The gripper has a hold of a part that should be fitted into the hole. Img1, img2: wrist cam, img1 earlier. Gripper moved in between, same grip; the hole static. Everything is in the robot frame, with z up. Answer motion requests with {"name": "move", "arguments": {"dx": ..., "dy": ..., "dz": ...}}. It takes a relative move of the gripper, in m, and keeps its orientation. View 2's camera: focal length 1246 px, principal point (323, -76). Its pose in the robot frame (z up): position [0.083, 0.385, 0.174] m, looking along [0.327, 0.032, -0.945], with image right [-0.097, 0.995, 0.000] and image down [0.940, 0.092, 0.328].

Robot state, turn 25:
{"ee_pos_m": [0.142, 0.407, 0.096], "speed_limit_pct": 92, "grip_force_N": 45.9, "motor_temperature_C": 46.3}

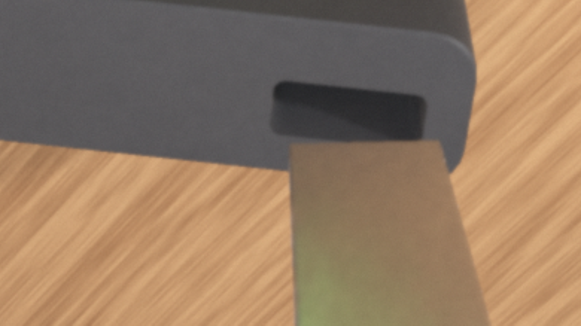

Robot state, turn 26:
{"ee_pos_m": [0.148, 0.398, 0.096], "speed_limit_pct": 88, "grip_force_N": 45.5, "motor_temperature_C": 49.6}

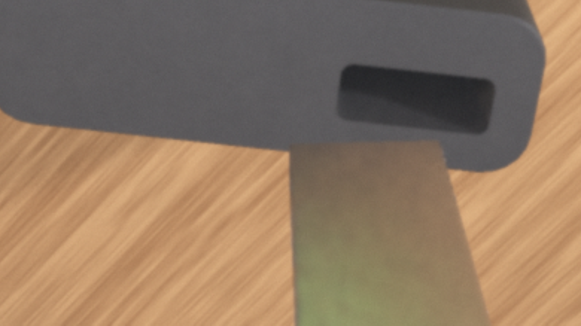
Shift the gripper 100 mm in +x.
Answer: {"name": "move", "arguments": {"dx": 0.100, "dy": 0.000, "dz": 0.000}}

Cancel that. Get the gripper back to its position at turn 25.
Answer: {"name": "move", "arguments": {"dx": -0.006, "dy": 0.009, "dz": 0.000}}

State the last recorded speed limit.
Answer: 88%
